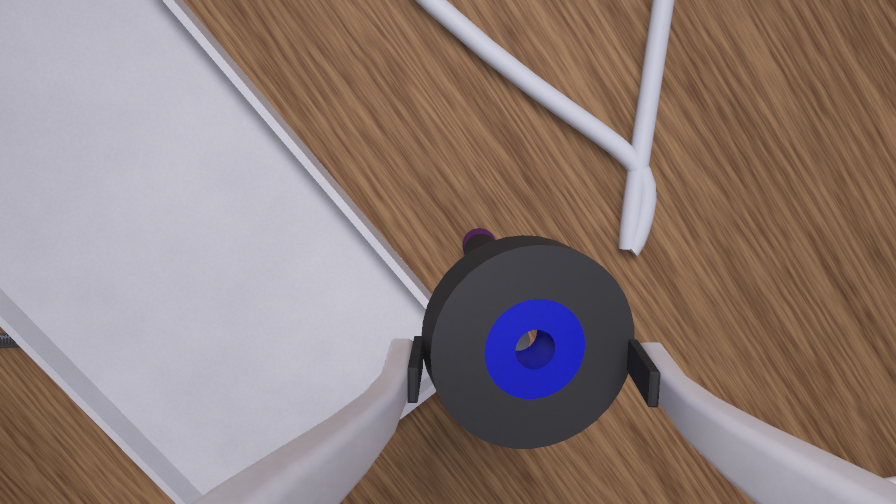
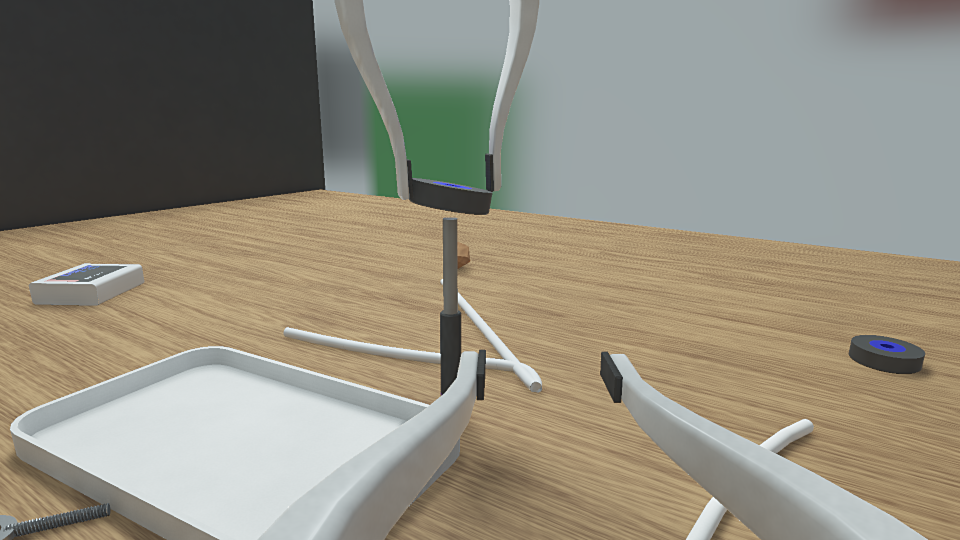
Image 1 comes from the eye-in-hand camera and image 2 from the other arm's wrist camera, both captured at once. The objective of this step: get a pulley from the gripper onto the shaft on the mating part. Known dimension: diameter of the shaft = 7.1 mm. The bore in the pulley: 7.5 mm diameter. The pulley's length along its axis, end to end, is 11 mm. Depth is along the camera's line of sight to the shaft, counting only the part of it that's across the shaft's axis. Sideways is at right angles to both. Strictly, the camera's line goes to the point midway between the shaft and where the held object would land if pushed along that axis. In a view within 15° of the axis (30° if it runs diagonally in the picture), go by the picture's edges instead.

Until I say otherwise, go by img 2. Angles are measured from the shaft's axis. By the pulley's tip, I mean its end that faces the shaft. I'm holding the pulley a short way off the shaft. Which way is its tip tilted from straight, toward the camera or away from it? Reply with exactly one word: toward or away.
toward

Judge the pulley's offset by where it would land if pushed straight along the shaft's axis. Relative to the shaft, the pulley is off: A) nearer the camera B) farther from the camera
B

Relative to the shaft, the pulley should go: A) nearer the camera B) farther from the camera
A

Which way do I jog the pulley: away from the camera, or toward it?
toward

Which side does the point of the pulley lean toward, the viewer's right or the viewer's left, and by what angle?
The viewer's left, 9°

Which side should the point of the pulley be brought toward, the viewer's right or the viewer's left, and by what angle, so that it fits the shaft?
The viewer's right, 9°
